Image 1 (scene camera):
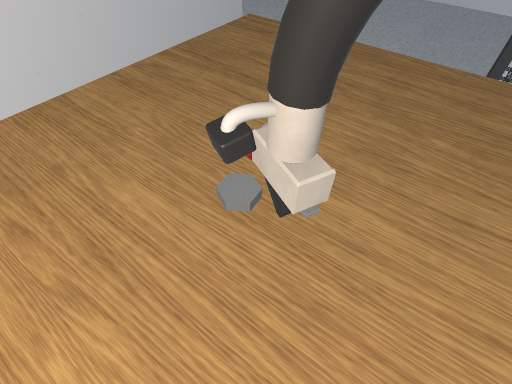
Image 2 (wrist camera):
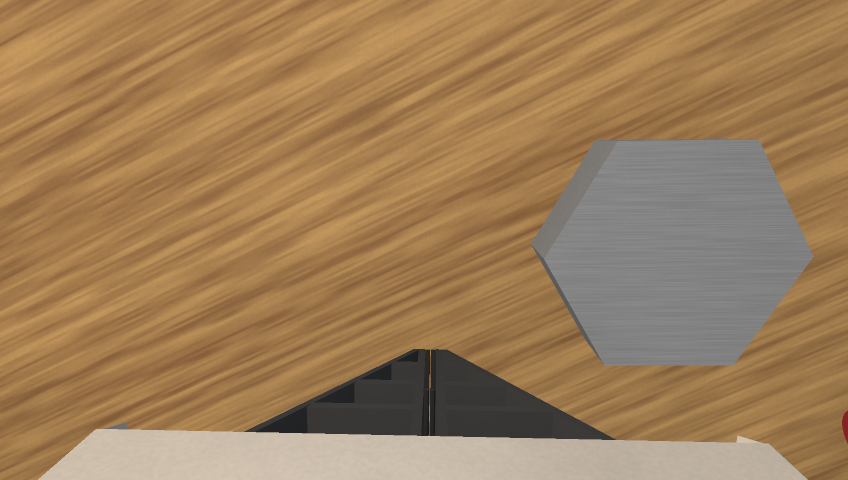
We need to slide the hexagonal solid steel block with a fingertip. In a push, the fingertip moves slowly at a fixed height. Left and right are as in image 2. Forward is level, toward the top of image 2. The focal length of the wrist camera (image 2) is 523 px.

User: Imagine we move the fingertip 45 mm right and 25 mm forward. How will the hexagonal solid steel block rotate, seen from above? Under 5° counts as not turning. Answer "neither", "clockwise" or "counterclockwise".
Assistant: neither
